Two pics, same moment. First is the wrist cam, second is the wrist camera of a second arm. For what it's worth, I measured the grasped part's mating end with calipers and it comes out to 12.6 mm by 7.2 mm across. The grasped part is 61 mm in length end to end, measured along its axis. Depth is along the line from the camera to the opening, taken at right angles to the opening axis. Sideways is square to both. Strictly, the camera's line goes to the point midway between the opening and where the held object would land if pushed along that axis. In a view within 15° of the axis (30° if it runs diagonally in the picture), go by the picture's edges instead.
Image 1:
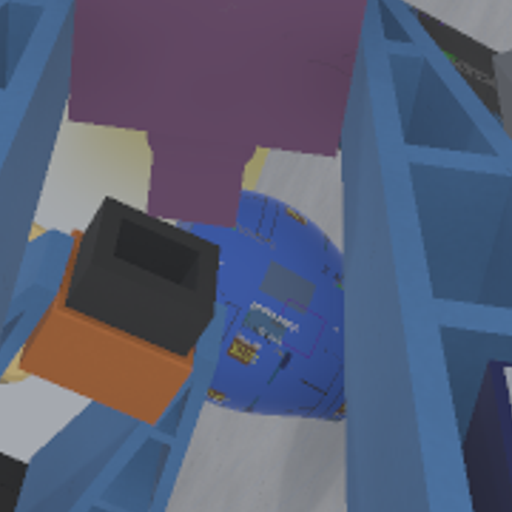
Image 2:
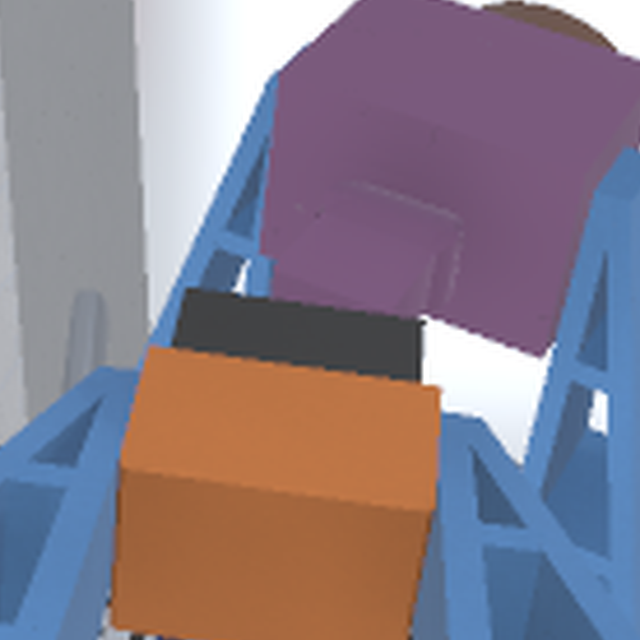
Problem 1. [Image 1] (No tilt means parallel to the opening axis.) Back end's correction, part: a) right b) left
a

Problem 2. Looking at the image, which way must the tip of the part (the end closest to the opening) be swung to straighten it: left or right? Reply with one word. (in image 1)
left

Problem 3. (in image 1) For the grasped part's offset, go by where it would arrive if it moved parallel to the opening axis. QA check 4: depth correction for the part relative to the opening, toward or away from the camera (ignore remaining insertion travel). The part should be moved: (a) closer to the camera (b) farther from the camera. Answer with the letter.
b
